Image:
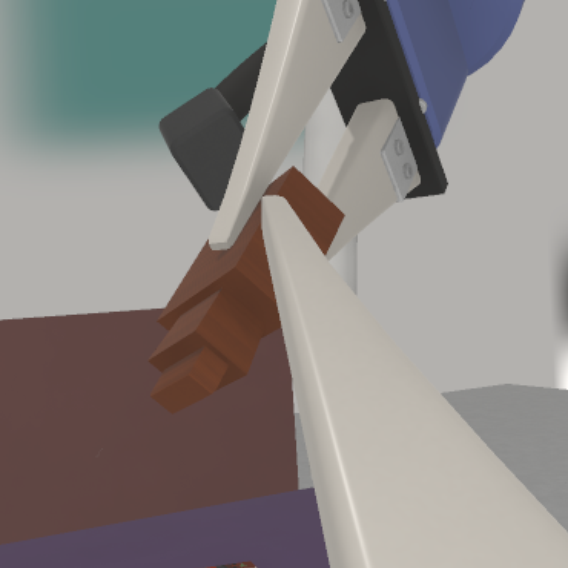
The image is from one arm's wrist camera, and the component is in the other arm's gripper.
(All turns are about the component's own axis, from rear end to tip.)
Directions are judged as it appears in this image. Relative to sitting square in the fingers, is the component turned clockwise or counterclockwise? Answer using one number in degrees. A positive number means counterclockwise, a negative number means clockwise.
25

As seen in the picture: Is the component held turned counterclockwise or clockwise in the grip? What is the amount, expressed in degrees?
25° counterclockwise

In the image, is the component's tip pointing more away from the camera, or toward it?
toward

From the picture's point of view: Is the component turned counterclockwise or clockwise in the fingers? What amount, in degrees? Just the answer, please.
25° counterclockwise

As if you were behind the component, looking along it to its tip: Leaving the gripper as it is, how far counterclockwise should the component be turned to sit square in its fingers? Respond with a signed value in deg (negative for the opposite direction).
25
